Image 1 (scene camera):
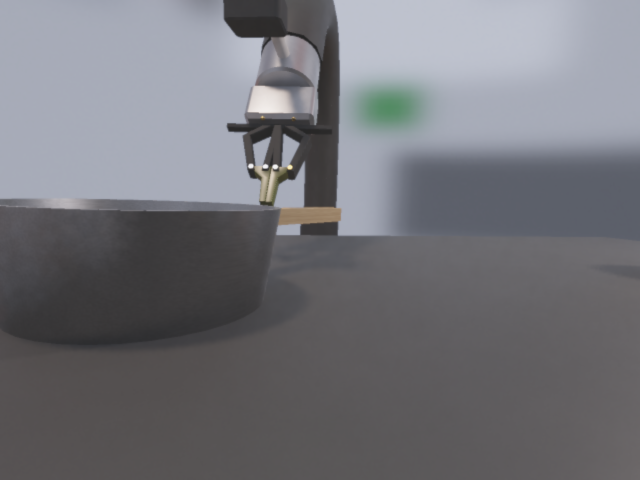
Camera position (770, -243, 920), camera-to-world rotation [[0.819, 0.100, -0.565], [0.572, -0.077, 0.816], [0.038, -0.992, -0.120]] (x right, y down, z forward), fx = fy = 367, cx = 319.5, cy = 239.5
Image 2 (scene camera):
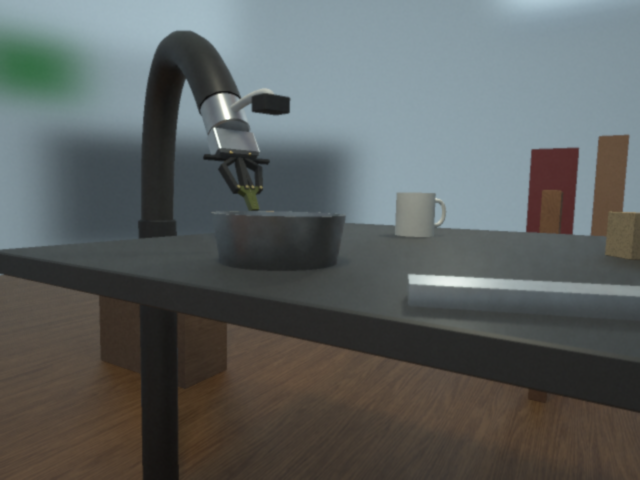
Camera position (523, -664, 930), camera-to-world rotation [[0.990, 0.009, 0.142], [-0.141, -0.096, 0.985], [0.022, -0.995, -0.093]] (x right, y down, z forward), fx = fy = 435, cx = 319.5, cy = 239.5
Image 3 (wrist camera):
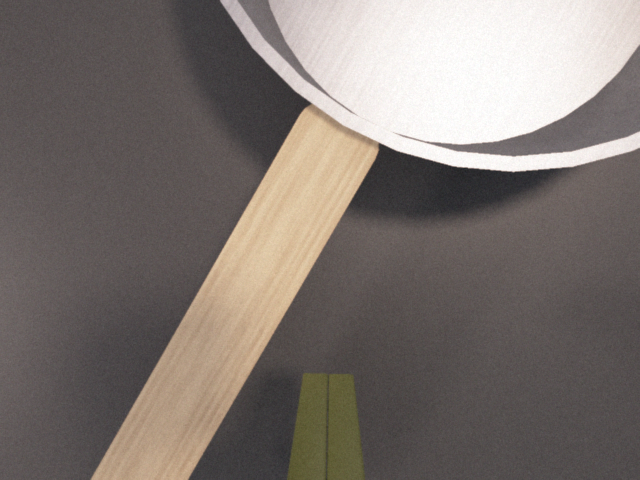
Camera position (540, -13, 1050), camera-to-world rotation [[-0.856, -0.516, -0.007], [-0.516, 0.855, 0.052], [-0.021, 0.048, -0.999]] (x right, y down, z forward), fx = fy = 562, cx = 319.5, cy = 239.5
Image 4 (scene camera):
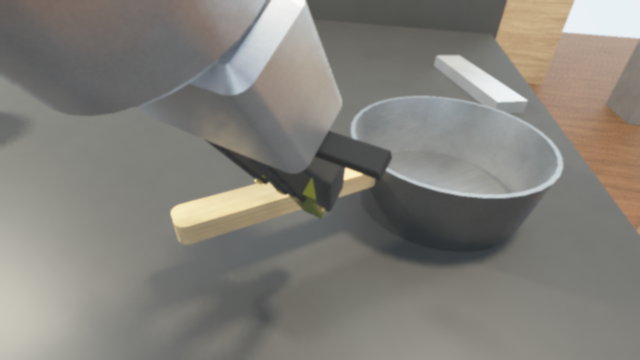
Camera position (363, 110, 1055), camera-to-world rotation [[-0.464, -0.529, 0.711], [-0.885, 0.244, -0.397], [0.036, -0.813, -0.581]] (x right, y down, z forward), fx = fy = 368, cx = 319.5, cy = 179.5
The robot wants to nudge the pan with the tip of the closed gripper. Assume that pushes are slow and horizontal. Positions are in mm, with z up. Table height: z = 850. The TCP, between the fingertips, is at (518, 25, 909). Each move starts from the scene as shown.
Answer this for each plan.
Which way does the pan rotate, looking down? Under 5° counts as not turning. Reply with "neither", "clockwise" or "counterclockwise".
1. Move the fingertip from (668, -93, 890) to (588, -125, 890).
clockwise
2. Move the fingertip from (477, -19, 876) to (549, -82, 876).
clockwise
